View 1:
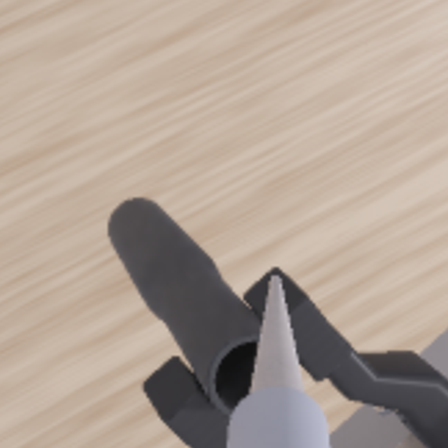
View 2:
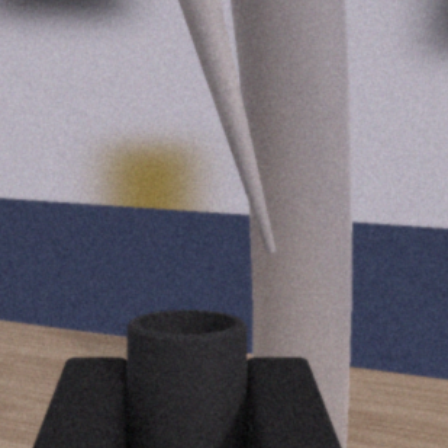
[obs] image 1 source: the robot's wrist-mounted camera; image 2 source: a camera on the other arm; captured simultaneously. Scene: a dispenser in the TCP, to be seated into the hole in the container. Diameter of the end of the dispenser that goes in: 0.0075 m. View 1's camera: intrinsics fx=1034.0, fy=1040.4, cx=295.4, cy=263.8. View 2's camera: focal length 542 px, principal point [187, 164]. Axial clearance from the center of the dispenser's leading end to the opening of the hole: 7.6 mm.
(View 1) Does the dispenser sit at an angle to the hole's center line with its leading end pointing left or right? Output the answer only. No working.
Right

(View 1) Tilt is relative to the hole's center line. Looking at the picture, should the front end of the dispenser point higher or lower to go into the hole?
lower

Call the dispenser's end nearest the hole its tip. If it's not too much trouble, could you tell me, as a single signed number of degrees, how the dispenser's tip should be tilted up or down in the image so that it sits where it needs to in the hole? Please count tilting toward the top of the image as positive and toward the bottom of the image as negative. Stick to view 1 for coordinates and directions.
-6°

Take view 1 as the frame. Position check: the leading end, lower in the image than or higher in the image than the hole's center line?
Higher

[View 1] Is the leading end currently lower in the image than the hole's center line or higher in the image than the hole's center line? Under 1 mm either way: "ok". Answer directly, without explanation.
Higher
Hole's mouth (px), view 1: [252, 378]
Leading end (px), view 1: [275, 279]
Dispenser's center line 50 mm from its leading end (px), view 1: [278, 428]
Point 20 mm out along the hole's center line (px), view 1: [283, 419]
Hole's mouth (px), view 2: [187, 321]
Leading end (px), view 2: [271, 252]
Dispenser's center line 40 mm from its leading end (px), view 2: [203, 14]
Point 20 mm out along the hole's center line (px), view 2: [187, 168]
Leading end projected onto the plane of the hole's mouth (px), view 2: [271, 302]
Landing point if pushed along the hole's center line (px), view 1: [263, 269]
